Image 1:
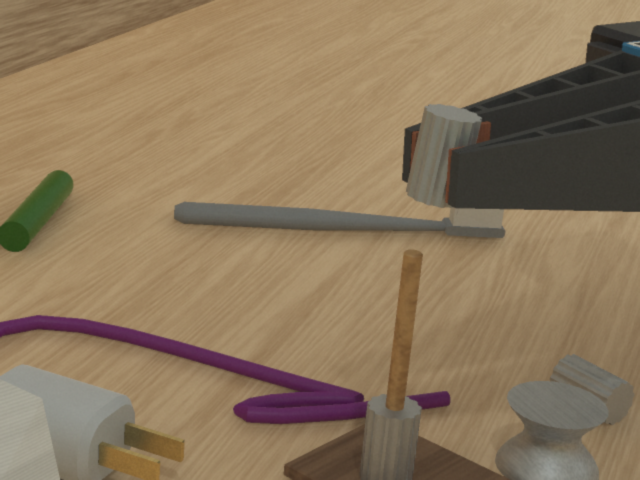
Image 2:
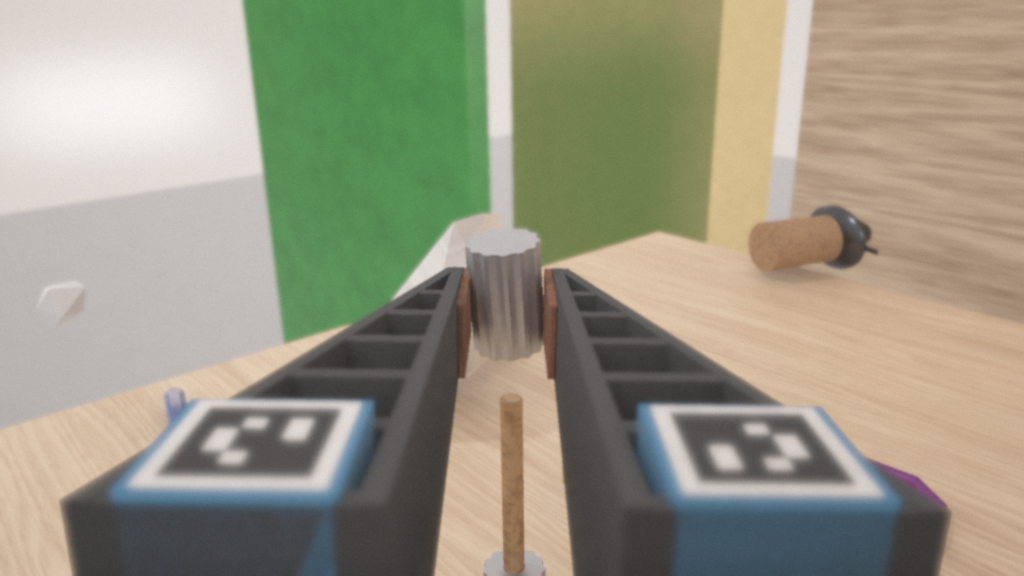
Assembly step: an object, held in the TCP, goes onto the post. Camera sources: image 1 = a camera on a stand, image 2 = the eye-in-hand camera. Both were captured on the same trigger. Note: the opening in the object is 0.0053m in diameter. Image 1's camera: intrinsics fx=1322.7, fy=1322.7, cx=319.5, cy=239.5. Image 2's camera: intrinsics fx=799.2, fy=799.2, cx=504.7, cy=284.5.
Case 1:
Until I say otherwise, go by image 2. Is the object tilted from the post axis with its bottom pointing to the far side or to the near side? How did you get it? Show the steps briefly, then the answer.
Bottom at [509, 343]
20 mm back along its center line: [503, 253]
If it were straight, that would be at [508, 250]
The difference has a component of 2.7 px to the near side
At about 1.54 px/mm, that's 2.7 / 1.54 = 1.8 mm
Its top leans asin(1.8 / 20) = 5° that way, so its bottom points to the far side
Answer: far side
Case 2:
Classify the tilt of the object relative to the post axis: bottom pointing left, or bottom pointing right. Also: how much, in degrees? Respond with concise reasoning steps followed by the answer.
Bottom at [509, 343]
20 mm back along its center line: [503, 253]
If it were straight, that would be at [508, 250]
The difference has a component of 5.0 px left
At about 5.1 px/mm, that's 5.0 / 5.1 = 1.0 mm
Its top leans asin(1.0 / 20) = 3° that way, so its bottom points right
Answer: 3° right
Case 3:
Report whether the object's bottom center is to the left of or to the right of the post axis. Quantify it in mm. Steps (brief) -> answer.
Bottom at [509, 343], post at [511, 397]
Gap along the axis ≈ 14.7 mm
Pushed straight on, it lands at [510, 406]
Its miss has a component of 0.4 px left
Scale that way ≈ 4.67 px/mm
Offset = 0.4 / 4.67 = 0.1 mm
Answer: 0.1 mm left
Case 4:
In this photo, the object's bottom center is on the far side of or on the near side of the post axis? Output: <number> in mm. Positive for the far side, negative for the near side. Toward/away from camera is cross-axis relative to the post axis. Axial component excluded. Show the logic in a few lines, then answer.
Image 2: bottom at [509, 343], post at [511, 397]
Image 1: bottom at [433, 197], post at [413, 252]
Let g be the gap along the axis, d the offset away from image 2's camera, and s the offset to the right in image 2
s ≈ -0.1 mm
In image 2 it looks 11.0 mm out along the axis: 0.88 g + 0.47 d = 11.0
In image 1 it looks 3.4 mm across the axis (right is positive): -0.8 d - 0.59 s = 3.4
Solving: g = 14.7 mm, d = -4.2 mm
Answer: -4.2
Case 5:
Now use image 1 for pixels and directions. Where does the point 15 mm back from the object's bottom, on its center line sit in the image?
[446, 142]
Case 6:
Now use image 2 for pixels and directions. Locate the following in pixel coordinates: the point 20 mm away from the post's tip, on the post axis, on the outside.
[509, 311]
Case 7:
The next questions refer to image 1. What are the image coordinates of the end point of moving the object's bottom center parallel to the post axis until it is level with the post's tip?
[427, 250]
